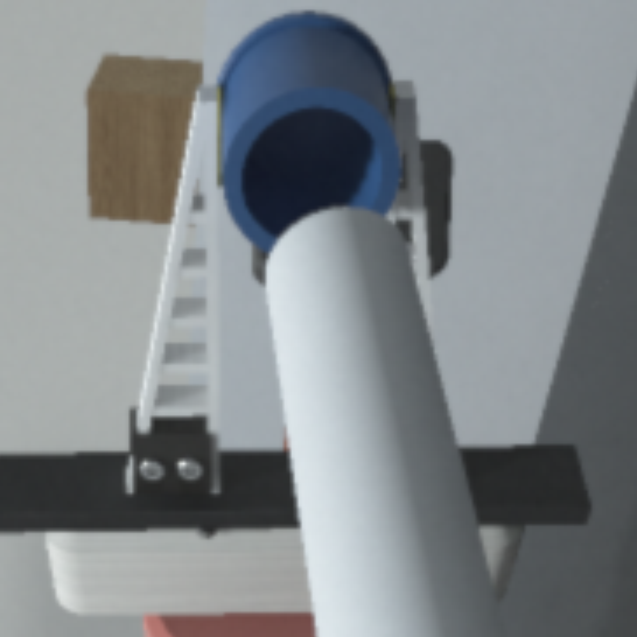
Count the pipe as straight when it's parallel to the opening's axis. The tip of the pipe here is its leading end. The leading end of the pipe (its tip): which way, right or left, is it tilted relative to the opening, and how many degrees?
Left, 2°
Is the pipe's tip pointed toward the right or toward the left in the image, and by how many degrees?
Toward the left, 2°
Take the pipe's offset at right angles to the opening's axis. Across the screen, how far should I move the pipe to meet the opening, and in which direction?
1.9 mm to the left
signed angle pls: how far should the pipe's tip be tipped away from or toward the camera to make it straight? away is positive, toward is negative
+9°
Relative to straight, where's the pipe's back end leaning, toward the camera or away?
It's leaning away from the camera.
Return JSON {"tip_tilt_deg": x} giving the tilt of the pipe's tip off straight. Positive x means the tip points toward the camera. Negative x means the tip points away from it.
{"tip_tilt_deg": 9}
